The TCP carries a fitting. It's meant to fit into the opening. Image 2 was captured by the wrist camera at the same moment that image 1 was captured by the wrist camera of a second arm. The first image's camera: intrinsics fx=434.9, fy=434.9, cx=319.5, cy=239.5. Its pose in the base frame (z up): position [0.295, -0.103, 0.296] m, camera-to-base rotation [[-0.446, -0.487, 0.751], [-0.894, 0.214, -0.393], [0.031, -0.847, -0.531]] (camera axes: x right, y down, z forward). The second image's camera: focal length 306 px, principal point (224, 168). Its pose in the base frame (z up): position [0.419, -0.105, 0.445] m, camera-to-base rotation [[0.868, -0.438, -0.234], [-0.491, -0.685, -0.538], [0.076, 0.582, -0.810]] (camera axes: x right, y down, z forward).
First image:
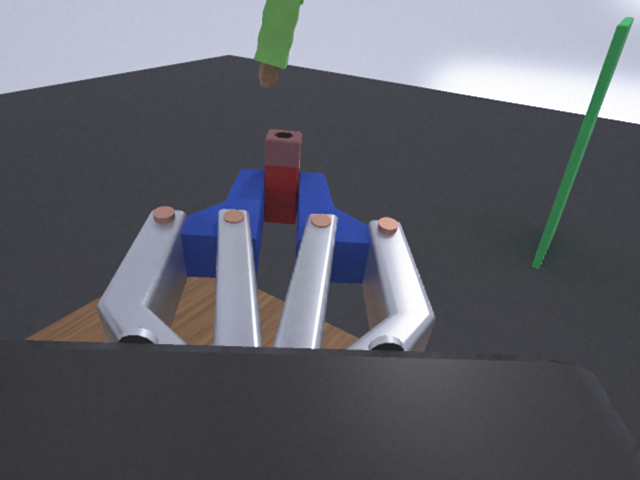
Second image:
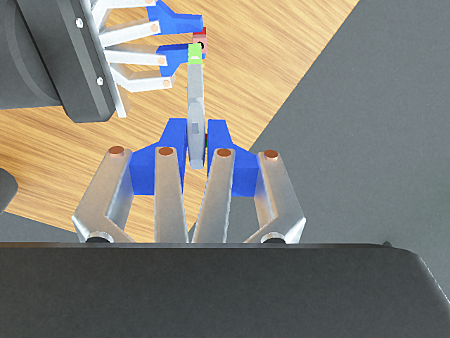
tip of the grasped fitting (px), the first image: (265, 86)
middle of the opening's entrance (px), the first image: (284, 135)
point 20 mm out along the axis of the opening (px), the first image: (287, 51)
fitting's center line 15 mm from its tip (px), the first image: (280, 18)
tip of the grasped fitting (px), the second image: (195, 44)
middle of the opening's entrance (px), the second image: (199, 45)
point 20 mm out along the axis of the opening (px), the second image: (199, 57)
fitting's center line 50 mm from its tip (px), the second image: (195, 102)
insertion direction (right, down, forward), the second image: [-0.06, -0.62, 0.78]
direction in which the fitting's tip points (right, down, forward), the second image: [-0.07, -0.77, 0.64]
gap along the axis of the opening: 12 mm
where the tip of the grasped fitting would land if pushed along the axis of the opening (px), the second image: (195, 37)
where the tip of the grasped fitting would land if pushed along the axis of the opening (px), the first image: (265, 136)
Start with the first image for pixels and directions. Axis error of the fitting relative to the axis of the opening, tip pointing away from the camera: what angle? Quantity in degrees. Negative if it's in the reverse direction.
+1
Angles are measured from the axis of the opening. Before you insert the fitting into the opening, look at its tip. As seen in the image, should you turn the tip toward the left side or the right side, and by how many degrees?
The right side, 11 degrees
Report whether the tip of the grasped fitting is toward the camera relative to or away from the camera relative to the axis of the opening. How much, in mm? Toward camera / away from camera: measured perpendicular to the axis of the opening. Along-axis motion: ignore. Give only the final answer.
toward, 2 mm
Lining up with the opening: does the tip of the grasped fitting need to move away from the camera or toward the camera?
away
